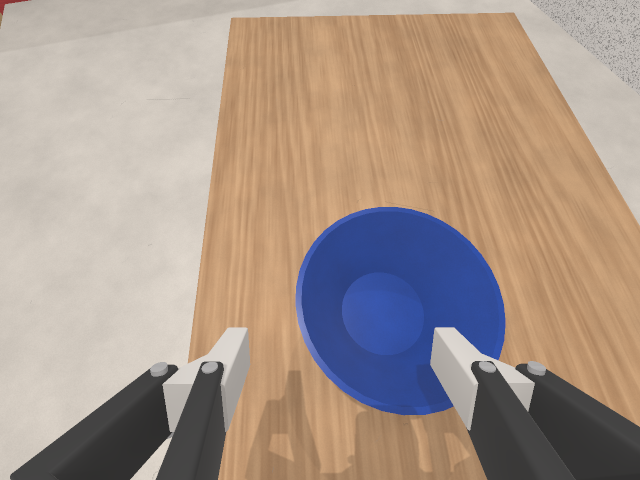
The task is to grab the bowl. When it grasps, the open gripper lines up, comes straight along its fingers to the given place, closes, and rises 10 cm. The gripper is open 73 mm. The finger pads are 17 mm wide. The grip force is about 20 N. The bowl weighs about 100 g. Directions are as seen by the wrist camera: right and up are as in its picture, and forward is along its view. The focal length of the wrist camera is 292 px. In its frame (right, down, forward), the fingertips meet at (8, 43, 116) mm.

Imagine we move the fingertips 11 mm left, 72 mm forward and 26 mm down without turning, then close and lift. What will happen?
A finger hits the bowl on the way in.

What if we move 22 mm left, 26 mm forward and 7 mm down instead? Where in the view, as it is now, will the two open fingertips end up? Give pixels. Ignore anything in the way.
(216, 342) and (367, 342)

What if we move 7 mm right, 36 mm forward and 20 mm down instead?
(280, 359) and (420, 359)

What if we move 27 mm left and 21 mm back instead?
(150, 371) and (375, 371)

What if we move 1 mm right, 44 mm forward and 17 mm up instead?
(270, 286) and (403, 286)

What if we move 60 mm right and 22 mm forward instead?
(386, 330) and (540, 330)

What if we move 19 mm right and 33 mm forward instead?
(302, 323) and (445, 323)

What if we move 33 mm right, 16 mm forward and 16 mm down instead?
(331, 368) and (491, 368)

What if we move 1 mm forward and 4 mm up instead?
(249, 336) and (431, 336)
